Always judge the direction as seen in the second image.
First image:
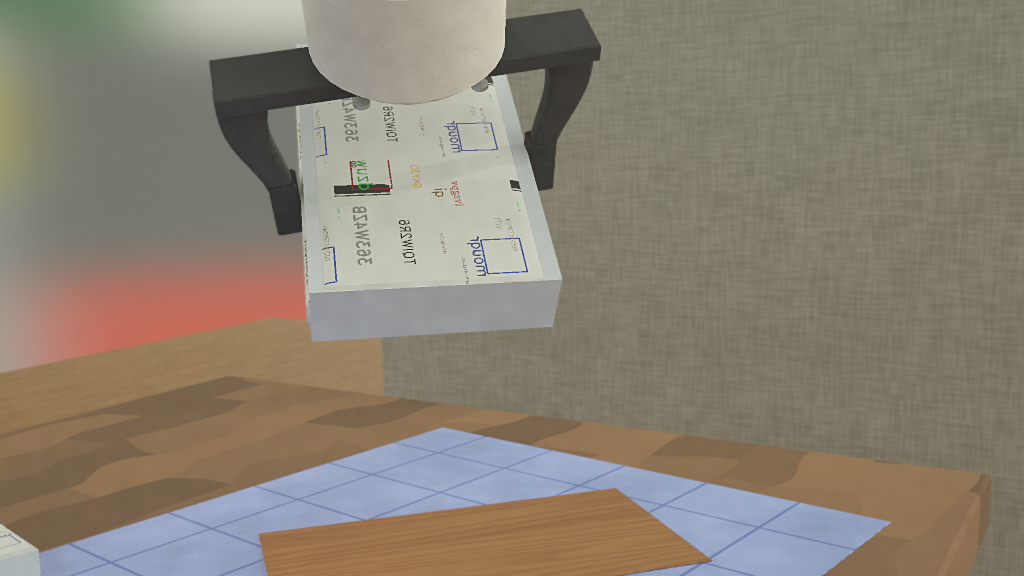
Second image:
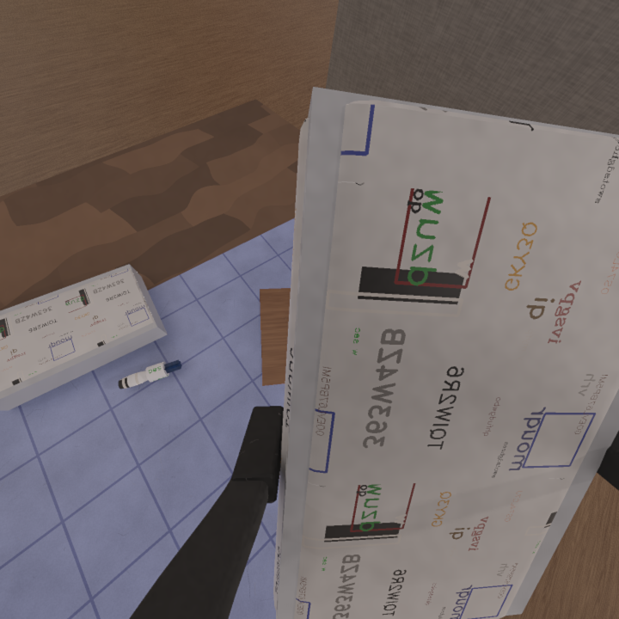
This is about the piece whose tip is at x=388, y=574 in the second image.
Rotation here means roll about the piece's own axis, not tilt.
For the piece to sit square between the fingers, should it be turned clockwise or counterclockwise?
Clockwise
